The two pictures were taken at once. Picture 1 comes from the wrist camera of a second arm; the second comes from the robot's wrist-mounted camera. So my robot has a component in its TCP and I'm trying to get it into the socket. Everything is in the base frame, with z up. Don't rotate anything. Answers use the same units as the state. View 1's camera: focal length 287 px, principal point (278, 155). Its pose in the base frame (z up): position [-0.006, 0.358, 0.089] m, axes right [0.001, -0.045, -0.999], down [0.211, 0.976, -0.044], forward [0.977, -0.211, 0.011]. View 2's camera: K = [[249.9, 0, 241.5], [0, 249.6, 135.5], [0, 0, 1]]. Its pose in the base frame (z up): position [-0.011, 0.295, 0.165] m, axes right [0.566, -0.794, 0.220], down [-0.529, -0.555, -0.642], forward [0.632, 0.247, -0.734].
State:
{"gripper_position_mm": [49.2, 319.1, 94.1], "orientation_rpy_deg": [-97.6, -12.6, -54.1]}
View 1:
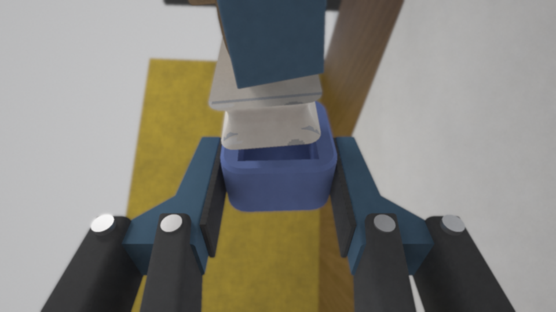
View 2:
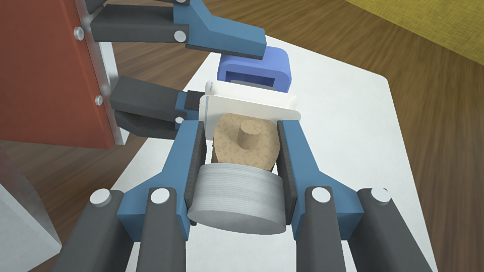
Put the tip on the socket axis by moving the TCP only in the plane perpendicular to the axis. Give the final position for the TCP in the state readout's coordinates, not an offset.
[48.4, 320.4, 93.1]
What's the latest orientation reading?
[-97.6, -12.6, -54.1]
